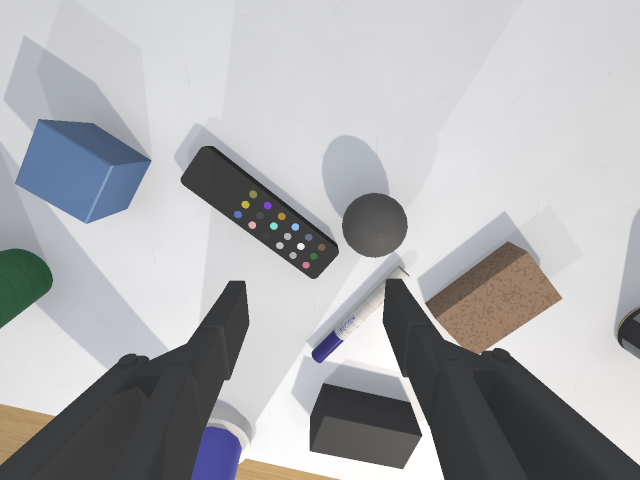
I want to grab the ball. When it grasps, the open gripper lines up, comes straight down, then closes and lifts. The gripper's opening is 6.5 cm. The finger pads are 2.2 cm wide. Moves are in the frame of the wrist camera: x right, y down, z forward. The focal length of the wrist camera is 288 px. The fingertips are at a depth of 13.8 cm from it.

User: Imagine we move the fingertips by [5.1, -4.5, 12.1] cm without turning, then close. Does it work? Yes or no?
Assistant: Yes

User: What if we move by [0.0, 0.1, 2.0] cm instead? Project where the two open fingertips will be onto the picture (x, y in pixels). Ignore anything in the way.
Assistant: [257, 297] and [375, 295]

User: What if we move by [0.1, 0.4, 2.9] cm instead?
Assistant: [261, 299] and [373, 297]

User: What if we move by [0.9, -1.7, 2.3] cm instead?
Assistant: [274, 263] and [390, 262]

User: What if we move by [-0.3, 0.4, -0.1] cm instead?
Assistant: [241, 312] and [378, 310]

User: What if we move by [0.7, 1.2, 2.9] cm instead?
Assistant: [272, 312] and [384, 310]

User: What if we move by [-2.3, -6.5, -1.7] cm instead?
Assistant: [182, 156] and [338, 155]

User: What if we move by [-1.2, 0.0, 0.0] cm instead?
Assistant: [223, 303] and [359, 301]

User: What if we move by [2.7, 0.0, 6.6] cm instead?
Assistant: [308, 282] and [400, 281]
